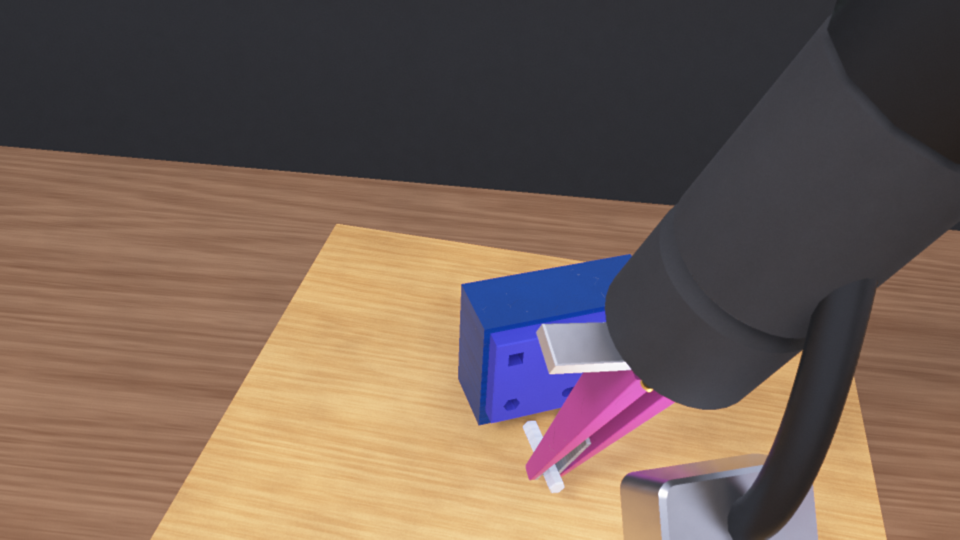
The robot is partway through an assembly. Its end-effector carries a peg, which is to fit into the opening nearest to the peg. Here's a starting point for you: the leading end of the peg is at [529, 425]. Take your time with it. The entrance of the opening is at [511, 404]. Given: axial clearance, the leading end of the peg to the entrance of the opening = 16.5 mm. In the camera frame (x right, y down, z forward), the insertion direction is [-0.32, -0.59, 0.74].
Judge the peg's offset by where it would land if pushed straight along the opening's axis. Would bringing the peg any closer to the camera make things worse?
Yes
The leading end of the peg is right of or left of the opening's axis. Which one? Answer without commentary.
Right
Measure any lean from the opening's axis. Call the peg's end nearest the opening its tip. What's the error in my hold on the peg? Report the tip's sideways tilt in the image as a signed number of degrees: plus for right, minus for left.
2.3°
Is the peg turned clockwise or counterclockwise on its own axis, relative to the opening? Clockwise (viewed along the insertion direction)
Clockwise
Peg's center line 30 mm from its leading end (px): [552, 478]
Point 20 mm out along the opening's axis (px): [527, 436]
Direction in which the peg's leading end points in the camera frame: [-0.29, -0.60, 0.75]
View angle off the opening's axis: 50.8°
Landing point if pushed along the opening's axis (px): [516, 399]
